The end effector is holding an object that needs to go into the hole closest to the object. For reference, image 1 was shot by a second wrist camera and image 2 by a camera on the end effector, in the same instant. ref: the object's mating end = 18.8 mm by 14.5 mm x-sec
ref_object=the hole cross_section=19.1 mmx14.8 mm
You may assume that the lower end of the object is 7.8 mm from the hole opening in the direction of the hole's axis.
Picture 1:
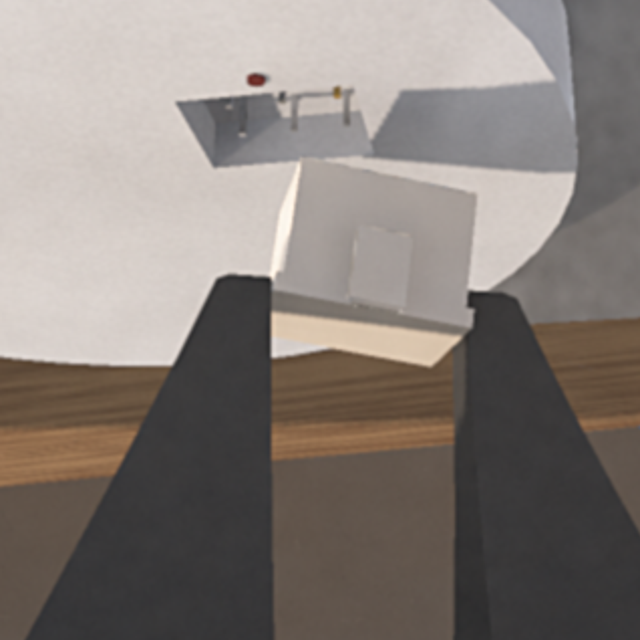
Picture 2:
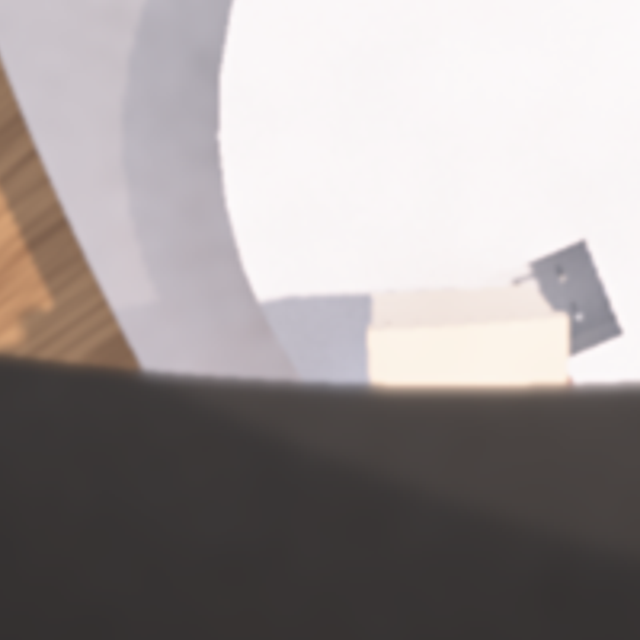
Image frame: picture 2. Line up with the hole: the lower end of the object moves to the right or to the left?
right

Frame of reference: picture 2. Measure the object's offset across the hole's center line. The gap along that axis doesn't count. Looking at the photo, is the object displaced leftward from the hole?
Yes

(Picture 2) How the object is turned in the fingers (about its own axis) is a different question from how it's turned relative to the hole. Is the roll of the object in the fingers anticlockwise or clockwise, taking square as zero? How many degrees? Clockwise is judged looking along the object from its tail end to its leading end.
1 degree anticlockwise

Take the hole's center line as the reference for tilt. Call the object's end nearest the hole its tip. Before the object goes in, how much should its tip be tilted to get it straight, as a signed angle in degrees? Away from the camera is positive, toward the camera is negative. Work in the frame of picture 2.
-2°

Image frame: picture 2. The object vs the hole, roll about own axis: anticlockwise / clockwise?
clockwise

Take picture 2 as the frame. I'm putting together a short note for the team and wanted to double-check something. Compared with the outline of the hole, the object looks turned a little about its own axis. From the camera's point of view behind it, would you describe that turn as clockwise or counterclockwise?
Clockwise

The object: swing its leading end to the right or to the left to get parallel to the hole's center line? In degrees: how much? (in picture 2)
7 degrees right

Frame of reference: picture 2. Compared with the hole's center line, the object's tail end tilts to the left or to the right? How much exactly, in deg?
7 degrees right
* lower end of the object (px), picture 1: (375, 201)
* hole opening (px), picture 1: (278, 129)
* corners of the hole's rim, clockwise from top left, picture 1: (174, 101), (353, 84), (374, 154), (213, 168)
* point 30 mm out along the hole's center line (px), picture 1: (272, 390)
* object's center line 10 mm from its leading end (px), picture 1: (363, 286)
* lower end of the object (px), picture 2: (453, 345)
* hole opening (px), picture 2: (537, 316)
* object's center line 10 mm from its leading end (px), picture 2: (464, 375)
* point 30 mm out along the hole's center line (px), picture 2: (568, 425)
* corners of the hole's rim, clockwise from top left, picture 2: (445, 295), (585, 237), (625, 334), (490, 389)
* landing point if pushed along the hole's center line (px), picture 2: (453, 322)
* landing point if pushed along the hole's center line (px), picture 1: (374, 137)

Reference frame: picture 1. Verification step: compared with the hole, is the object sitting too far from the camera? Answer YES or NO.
YES

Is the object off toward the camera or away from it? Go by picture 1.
away
